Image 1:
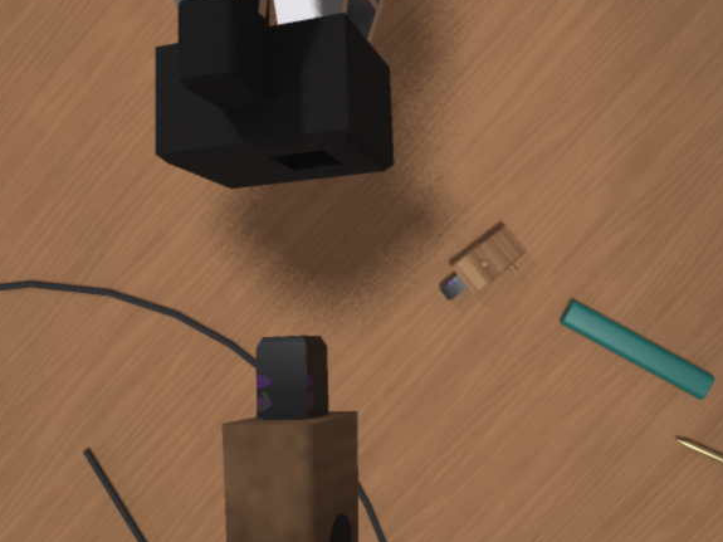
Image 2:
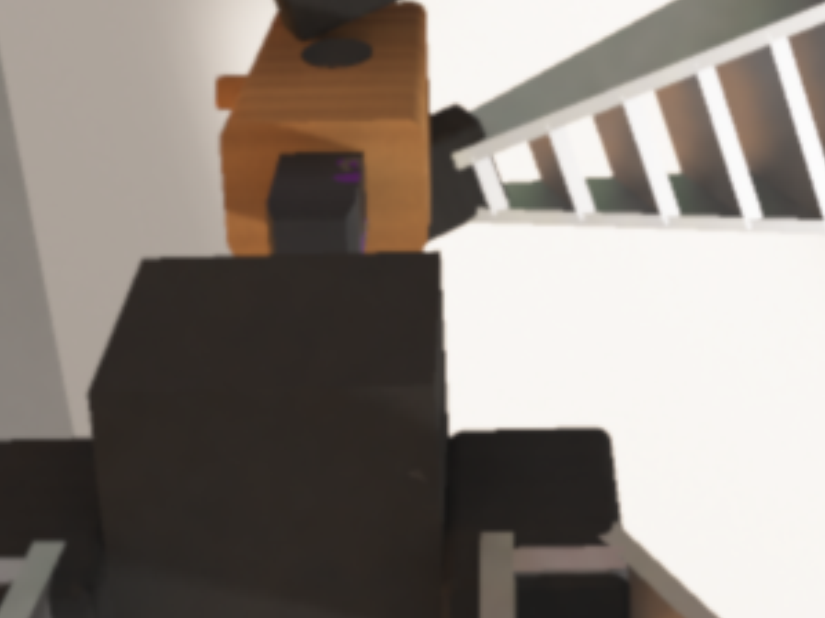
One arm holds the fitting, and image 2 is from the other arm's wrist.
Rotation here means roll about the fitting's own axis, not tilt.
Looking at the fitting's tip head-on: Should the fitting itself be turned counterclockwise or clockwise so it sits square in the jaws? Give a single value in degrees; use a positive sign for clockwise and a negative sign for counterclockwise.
-17.1

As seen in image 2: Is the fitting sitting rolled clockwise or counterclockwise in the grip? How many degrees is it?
Clockwise, 17.1 deg

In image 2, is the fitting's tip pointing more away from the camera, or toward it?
Toward

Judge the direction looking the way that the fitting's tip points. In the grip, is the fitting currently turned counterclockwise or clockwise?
Counterclockwise

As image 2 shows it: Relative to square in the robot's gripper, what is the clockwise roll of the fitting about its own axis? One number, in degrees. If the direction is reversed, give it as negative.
17.1
